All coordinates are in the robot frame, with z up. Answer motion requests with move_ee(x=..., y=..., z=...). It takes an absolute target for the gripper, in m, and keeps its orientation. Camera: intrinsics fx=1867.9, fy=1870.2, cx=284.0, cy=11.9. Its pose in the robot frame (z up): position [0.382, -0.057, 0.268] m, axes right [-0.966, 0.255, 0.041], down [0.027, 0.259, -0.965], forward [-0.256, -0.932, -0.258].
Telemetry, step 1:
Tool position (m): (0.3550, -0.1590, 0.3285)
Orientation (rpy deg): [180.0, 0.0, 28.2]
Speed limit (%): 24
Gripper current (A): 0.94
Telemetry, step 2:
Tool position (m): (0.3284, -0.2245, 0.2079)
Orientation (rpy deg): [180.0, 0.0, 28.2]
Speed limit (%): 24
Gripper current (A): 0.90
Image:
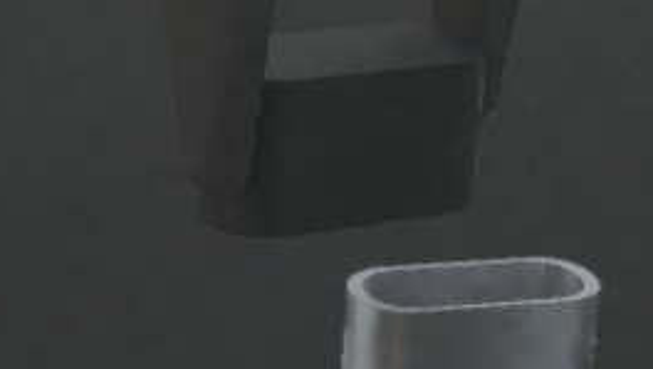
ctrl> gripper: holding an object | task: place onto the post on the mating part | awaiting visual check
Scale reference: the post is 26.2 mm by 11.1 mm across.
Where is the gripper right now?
(0.3284, -0.2245, 0.2079)
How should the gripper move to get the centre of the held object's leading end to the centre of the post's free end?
move_ee(x=0.3144, y=-0.2206, z=0.1996)
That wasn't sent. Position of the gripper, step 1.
(0.3550, -0.1590, 0.3285)
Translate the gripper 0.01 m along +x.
move_ee(x=0.3384, y=-0.2245, z=0.2079)
